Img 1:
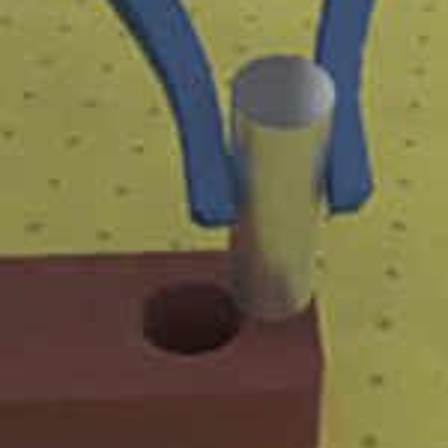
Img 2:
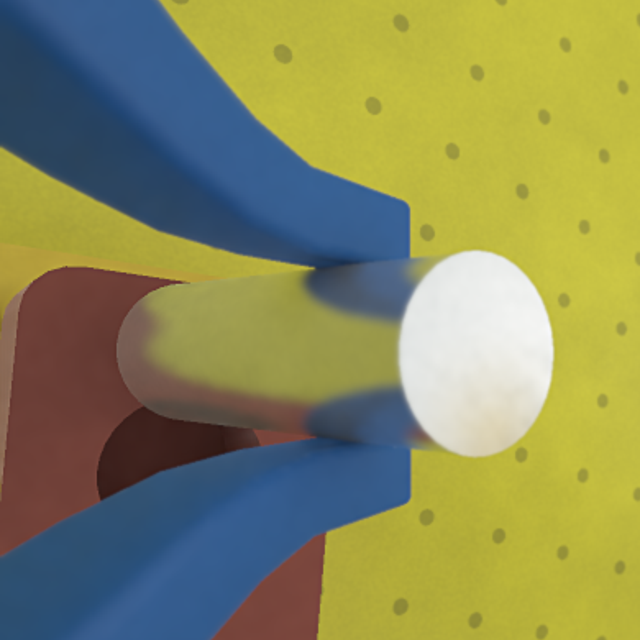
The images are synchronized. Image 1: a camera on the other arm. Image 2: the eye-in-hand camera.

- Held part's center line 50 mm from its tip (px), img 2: (466, 354)
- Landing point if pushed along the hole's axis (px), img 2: (178, 353)
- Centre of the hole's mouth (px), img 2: (185, 473)
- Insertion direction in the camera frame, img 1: [-0.06, 0.75, 0.66]
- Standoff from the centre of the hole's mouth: 6 mm
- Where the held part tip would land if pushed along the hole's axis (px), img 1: (269, 306)
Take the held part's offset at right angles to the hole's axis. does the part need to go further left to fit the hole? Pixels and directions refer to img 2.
no
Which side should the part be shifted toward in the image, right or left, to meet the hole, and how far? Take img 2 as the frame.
Right, 1 mm
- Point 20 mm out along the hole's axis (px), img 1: (189, 238)
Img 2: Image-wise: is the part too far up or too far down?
Too far up
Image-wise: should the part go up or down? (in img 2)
Down
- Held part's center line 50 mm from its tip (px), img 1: (281, 100)
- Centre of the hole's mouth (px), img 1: (191, 317)
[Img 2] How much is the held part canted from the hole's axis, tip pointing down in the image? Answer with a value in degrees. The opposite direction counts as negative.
-1
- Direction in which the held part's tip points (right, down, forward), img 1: [-0.08, 0.61, 0.79]
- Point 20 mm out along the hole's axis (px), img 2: (231, 490)
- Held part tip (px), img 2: (189, 352)
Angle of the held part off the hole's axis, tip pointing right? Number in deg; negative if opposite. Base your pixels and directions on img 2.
-11
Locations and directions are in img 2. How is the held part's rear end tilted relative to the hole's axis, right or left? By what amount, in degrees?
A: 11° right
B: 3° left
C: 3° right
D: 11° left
A
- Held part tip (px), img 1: (270, 284)
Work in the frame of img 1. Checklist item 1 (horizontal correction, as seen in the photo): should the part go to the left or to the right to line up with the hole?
Left
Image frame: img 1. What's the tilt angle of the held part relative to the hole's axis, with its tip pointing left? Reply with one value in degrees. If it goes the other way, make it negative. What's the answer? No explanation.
0
